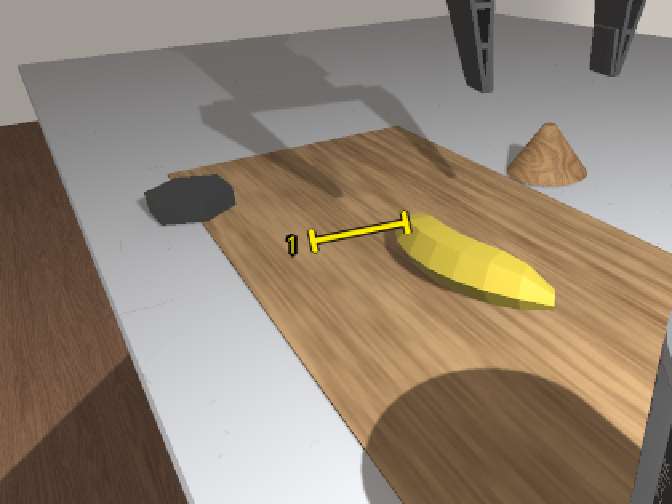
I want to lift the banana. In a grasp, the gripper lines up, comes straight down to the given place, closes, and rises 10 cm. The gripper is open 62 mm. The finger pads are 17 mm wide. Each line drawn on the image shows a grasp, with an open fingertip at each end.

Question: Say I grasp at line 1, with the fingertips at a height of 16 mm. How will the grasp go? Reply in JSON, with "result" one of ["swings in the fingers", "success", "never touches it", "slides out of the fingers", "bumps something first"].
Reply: {"result": "bumps something first"}
